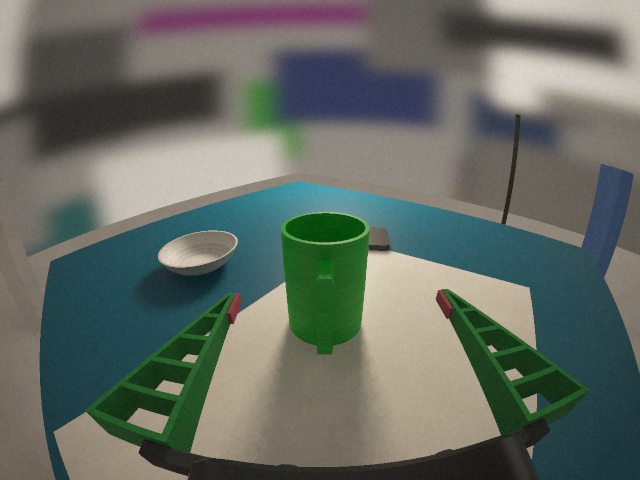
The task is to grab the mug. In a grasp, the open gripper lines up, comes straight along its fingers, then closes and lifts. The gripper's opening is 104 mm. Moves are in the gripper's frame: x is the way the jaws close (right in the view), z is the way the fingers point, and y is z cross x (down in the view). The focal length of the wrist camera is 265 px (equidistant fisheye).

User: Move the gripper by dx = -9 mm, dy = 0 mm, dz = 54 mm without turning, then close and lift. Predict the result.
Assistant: The fingers miss it, and close on air.
